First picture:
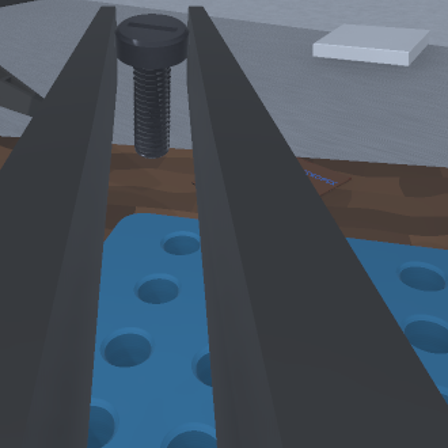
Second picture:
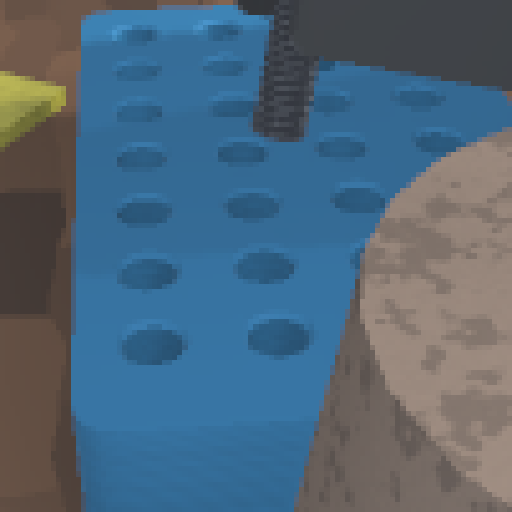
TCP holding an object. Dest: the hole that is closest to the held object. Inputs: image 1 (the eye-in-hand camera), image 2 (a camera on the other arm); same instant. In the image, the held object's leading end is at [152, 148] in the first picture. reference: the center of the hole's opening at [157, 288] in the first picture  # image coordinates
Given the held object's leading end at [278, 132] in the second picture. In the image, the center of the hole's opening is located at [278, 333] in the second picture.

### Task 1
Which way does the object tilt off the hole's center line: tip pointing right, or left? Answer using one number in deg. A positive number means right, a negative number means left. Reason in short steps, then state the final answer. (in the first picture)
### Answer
Tip at [152, 148]
20 mm back along its center line: [152, 69]
If it were straight, that would be at [146, 61]
The difference has a component of 5.0 px right
At about 4.71 px/mm, that's 5.0 / 4.71 = 1.1 mm
Its top leans asin(1.1 / 20) = 3° that way, so its tip points left
=> -3
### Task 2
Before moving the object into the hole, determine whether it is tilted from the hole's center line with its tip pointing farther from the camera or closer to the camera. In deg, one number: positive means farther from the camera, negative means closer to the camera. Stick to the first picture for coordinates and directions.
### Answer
13
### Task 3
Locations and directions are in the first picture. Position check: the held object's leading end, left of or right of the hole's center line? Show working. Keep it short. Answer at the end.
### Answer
Tip at [152, 148], hole at [157, 288]
Gap along the axis ≈ 34.3 mm
Pushed straight in, it lands at [161, 287]
Its miss has a component of 3.1 px right
Scale that way ≈ 4.32 px/mm
Offset = 3.1 / 4.32 = 0.7 mm
=> right
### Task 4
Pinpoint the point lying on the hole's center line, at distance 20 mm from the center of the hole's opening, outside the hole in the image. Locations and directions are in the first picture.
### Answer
[152, 208]
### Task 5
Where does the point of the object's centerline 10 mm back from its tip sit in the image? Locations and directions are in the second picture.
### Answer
[291, 63]
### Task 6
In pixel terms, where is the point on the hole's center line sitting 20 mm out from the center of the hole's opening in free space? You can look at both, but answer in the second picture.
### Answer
[279, 222]
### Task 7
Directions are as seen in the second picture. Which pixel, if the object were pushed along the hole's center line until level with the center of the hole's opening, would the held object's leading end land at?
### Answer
[276, 331]
